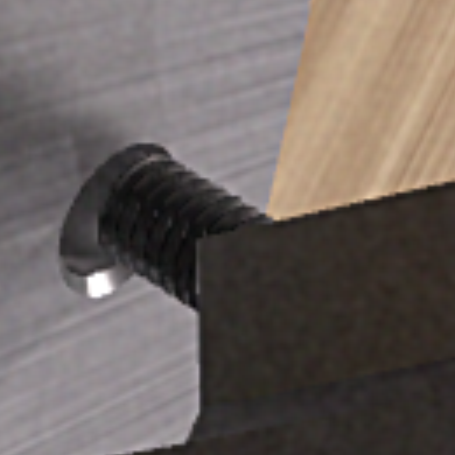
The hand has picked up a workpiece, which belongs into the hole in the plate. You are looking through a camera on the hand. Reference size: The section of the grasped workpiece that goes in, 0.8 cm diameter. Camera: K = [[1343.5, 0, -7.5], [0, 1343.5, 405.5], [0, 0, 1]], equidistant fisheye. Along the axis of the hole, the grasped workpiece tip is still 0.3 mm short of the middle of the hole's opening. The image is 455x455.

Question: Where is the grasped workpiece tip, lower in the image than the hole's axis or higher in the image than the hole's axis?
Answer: Higher
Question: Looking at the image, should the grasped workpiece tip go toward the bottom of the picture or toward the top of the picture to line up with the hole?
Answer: Down
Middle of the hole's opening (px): [120, 220]
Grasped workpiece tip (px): [135, 204]
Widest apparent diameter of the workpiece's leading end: 114 px
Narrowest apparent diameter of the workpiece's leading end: 61 px
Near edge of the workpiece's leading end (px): [108, 187]
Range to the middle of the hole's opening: 9.0 cm
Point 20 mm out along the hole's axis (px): [356, 368]
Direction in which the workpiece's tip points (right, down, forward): [-0.66, -0.52, 0.54]
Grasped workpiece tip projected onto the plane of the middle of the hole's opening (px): [132, 202]
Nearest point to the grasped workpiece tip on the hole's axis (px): [123, 222]
